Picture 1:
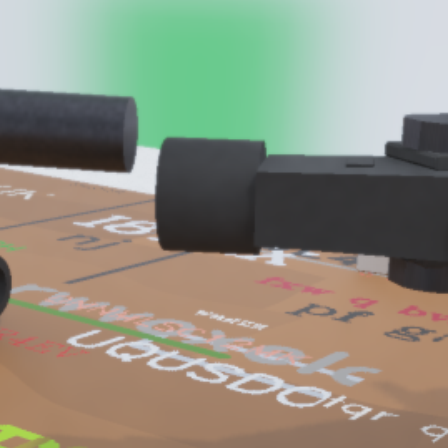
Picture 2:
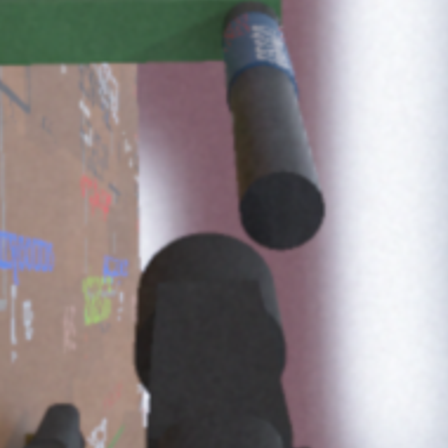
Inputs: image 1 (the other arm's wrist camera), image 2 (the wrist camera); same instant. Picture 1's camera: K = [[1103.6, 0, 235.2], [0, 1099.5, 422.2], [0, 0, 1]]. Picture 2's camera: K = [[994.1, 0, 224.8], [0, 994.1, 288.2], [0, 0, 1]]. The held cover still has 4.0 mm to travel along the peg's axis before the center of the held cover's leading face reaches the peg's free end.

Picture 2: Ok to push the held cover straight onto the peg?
No. Move the held cover 11 mm right and 10 mm closer to the camera. Then slide it straight on.

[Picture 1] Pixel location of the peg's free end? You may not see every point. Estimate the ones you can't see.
x=130, y=135

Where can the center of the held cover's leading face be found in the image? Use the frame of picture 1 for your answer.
x=164, y=194

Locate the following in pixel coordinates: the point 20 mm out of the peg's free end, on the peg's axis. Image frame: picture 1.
x=254, y=143

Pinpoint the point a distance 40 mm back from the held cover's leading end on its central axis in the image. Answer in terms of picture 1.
x=398, y=204

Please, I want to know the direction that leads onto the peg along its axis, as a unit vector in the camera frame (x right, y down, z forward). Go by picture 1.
[-0.99, -0.09, 0.09]

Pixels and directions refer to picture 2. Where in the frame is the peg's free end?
x=282, y=211

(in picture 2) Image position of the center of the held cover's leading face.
x=206, y=293

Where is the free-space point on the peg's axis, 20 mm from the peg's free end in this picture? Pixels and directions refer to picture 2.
x=293, y=279

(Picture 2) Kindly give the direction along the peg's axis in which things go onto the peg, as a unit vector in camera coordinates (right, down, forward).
[-0.02, -0.48, 0.88]

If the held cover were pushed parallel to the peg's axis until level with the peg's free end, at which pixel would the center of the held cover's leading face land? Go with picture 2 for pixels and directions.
x=206, y=280

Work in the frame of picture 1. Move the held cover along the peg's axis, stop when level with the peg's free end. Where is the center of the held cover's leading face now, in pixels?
x=142, y=192

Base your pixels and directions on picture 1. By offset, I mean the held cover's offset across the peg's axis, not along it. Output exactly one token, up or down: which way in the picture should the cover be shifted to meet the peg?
up

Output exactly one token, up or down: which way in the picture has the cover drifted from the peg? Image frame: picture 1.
down
